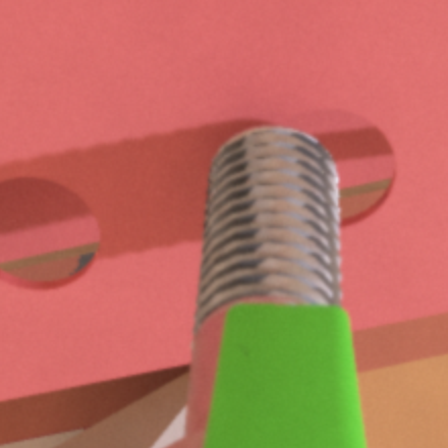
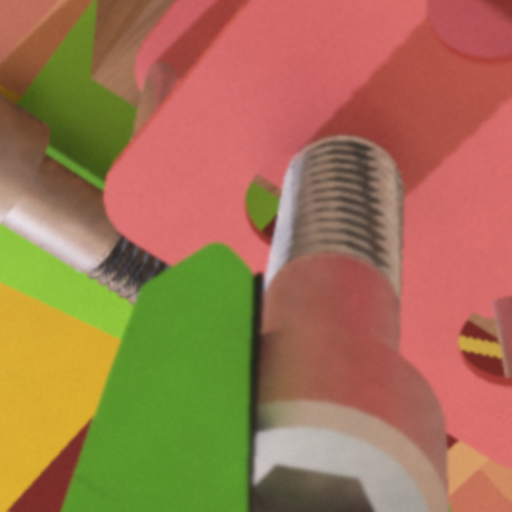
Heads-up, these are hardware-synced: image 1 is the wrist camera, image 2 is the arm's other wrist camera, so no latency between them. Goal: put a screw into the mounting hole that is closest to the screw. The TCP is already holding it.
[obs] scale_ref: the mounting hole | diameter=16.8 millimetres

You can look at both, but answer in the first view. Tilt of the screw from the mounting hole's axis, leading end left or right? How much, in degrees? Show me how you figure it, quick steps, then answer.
Leading end at (273, 175)
20 mm back along its center line: (269, 283)
If it were straight, that would be at (269, 266)
The difference has a component of 0.7 px left
At about 9.17 px/mm, that's 0.7 / 9.17 = 0.1 mm
Its rear end leans asin(0.1 / 20) = 0° that way
Final answer: 0°
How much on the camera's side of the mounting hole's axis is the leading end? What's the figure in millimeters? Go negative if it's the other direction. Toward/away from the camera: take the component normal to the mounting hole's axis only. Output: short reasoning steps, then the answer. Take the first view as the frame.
The first view: leading end at (273, 175), mounting hole at (326, 170)
The second view: leading end at (344, 185), mounting hole at (306, 206)
Let g be the gap along the axis, d the offset away from the first view's camera, and s the offset to the right in the first view
s ≈ -6.4 mm
In the first view it looks 0.4 mm out along the axis: 0.49 g + 0.87 d + 0.03 s = 0.4
In the second view it looks -2.8 mm out along the axis: 0.56 g - 0.65 d + 0.52 s = -2.8
Solving: g = 1.0 mm, d = 0.1 mm
Final answer: -0.1
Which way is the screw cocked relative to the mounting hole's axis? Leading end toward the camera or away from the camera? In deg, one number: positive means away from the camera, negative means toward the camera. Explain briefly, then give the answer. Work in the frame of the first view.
Leading end at (273, 175)
20 mm back along its center line: (269, 283)
If it were straight, that would be at (269, 266)
The difference has a component of 18.1 px away from the camera
At about 7.63 px/mm, that's 18.1 / 7.63 = 2.4 mm
Its rear end leans asin(2.4 / 20) = 7° that way, so its leading end points toward the camera
Final answer: -7
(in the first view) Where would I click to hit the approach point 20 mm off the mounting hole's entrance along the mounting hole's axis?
(328, 260)
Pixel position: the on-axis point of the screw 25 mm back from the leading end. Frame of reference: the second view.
(333, 284)
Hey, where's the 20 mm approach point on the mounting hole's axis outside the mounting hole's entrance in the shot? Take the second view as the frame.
(306, 297)
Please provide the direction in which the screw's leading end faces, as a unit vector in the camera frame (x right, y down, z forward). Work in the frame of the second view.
[0.12, -0.42, 0.90]
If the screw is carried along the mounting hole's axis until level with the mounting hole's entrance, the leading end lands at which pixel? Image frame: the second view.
(344, 181)
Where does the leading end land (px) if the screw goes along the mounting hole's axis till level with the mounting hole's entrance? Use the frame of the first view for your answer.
(273, 171)
